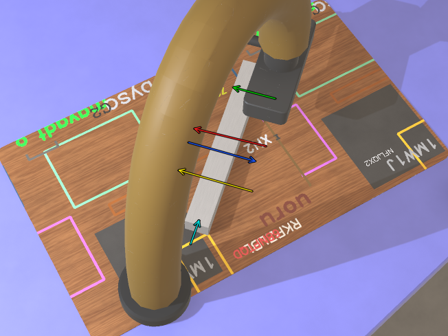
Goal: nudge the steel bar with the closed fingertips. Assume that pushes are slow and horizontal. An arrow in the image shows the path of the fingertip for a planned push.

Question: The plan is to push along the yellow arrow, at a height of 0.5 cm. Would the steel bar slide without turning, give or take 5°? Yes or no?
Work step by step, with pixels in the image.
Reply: The push goes from (252, 191) to (179, 170).
In the image, it goes mostly left.
The center of mass is at (226, 143).
The push's line passes below the center of mass.
Pushing left, below the center of mass, turns it clockwise.
Answer: No
